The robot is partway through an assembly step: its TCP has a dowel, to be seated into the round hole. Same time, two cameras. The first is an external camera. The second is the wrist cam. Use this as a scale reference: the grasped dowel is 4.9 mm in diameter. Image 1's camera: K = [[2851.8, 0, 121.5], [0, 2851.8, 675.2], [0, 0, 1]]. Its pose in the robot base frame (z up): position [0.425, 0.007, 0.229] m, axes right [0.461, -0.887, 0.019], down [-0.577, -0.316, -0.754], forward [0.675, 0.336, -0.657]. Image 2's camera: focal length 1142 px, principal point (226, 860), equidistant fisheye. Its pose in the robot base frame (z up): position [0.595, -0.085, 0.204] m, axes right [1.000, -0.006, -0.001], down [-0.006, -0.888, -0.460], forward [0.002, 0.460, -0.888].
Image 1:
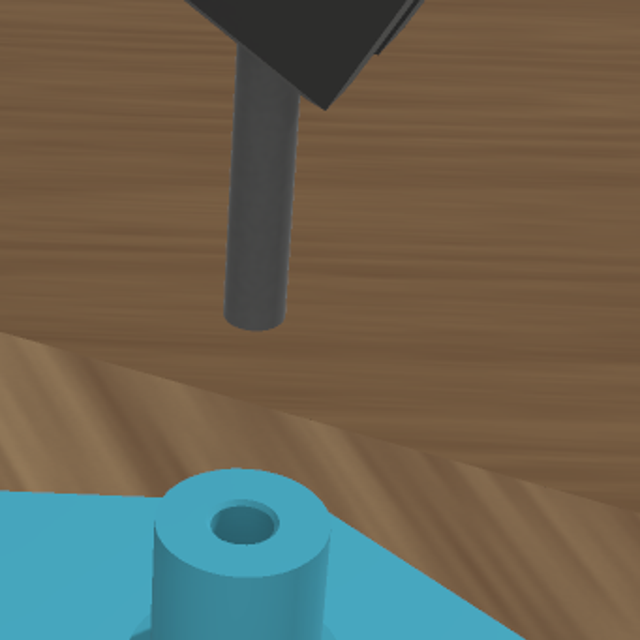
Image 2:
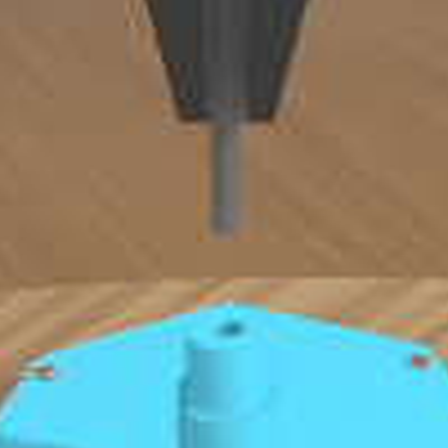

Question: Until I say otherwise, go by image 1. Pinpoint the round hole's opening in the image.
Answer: (242, 521)
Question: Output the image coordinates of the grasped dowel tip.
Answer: (254, 313)
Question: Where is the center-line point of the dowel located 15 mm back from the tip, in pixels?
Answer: (264, 144)
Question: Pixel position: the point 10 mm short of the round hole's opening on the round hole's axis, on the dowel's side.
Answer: (248, 423)
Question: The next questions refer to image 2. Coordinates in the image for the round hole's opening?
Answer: (226, 327)
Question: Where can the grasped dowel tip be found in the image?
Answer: (226, 228)
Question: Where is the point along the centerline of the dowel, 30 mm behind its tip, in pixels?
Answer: (226, 65)
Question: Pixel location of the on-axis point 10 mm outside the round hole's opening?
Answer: (226, 280)
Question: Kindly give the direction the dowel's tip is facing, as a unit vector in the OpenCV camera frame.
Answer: [0.00, 0.46, 0.89]
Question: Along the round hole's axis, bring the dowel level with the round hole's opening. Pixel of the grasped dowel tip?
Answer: (226, 327)
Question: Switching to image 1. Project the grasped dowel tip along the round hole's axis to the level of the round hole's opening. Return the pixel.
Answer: (242, 521)
